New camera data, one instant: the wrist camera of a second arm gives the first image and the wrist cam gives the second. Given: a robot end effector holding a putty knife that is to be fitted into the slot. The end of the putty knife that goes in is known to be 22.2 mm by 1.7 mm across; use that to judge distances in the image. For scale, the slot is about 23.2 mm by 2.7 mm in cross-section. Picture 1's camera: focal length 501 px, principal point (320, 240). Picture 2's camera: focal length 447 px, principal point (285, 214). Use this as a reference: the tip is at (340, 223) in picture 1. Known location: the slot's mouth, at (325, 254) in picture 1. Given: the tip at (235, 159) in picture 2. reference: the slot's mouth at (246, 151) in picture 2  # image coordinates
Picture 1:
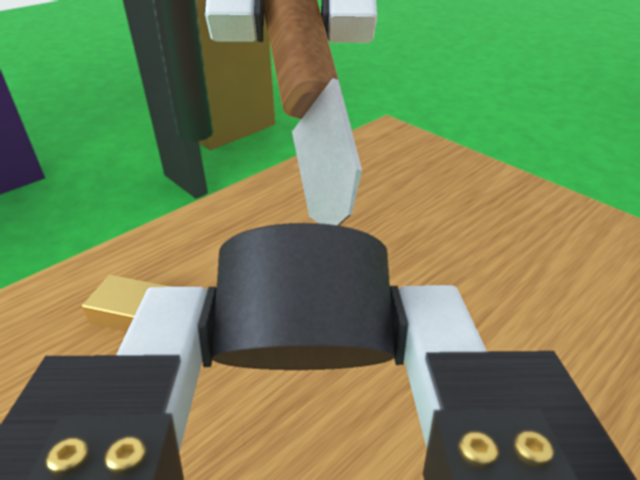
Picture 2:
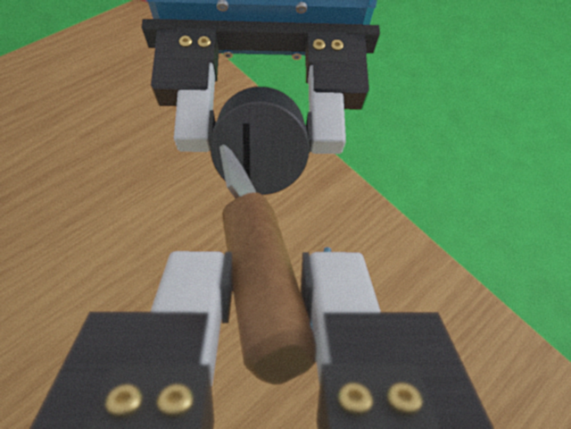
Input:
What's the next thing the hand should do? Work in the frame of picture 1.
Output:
Tilt the putty knife's back end 10 degrees to the right and 4 degrees toward the viewer, pivoting on its tip. Twist it 29 degrees clockwise, as seen from its back end. Move the putty knife 0.004 m to the left. Then push it straight in.
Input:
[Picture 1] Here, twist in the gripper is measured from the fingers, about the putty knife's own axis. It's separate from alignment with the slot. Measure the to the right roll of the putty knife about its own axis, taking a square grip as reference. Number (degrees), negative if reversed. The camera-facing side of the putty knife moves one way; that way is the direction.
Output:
29
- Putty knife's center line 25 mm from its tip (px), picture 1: (321, 139)
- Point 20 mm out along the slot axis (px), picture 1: (324, 178)
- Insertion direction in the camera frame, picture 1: [0.01, 0.93, -0.36]
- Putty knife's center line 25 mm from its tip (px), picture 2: (243, 193)
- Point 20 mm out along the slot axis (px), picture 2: (244, 173)
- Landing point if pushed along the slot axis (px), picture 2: (237, 151)
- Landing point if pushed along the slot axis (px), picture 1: (341, 254)
